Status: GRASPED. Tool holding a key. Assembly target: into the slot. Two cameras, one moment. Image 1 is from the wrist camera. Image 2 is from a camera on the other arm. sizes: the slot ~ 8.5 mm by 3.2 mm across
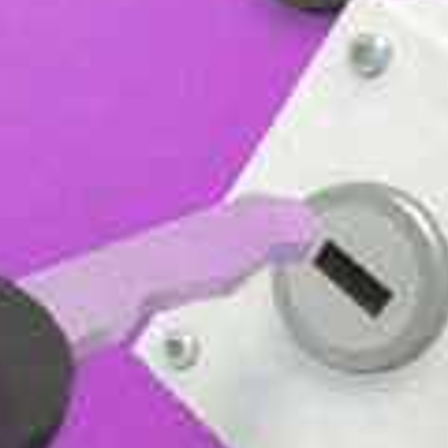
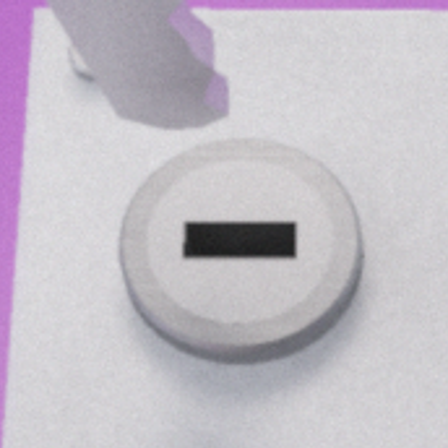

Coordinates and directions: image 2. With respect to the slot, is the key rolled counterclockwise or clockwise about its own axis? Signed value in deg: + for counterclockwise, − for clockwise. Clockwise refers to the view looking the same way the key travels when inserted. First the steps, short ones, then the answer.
Across its tip, its midline runs from (164, 111) to (198, 110)
Matched to the slot, that would run from (164, 111) to (198, 111)
So it's rolled about 1° counterclockwise
=> 1

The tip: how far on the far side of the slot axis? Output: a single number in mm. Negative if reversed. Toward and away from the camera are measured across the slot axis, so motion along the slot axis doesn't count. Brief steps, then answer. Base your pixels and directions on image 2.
Image 2: tip at (181, 111), slot at (240, 240)
Image 1: tip at (302, 218), slot at (351, 278)
Let g be the gap along the axis, d the offset away from image 2's camera, and s the offset to the right in image 2
s ≈ -2.2 mm
In image 2 it looks 9.5 mm out along the axis: 0.51 g + 0.86 d + 0.01 s = 9.5
In image 1 it looks 3.4 mm out along the axis: 0.52 g - 0.48 d - 0.71 s = 3.4
Solving: g = 8.9 mm, d = 5.8 mm
=> 5.8

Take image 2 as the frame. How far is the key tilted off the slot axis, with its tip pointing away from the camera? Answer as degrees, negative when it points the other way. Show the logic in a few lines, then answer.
If it were straight, the key would be seen about 35° from end-on
It's seen about 19° from end-on
Its back end leans 35 - 19 = 16° towards the camera, so its tip points away from the camera
=> 16

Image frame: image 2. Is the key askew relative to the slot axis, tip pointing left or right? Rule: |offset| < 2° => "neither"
Right
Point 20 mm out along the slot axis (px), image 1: (228, 294)
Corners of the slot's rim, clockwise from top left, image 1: (328, 237), (394, 293), (375, 319), (311, 263)
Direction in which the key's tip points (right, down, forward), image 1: [0.84, -0.27, 0.48]
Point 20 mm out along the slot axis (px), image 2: (208, 79)
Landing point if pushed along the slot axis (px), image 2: (197, 180)
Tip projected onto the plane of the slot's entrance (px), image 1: (355, 214)
